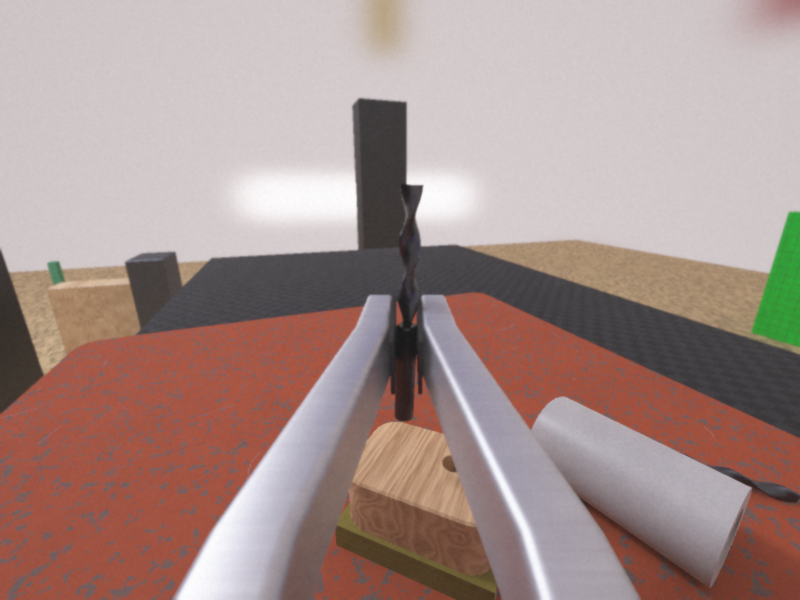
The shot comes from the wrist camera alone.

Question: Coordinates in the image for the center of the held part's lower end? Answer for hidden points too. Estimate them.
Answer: (403, 417)
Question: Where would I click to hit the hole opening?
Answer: (453, 463)
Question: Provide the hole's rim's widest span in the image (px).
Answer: 23
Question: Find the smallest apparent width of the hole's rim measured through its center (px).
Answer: 17
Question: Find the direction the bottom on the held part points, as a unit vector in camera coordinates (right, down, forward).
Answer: [-0.03, 0.95, 0.31]
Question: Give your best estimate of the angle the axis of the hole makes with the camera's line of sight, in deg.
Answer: 48
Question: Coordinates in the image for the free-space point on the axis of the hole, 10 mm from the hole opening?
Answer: (455, 440)
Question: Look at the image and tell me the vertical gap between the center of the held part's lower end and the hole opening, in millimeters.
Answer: 21
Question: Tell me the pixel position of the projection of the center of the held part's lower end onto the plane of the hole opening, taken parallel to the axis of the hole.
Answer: (404, 466)
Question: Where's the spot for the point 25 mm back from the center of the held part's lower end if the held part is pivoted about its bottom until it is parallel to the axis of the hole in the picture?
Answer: (403, 352)
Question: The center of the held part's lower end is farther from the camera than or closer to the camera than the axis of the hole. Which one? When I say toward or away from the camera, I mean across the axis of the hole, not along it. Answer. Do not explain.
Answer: Closer
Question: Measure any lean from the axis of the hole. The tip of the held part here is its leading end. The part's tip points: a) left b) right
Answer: a
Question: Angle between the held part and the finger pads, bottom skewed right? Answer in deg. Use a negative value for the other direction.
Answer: -2
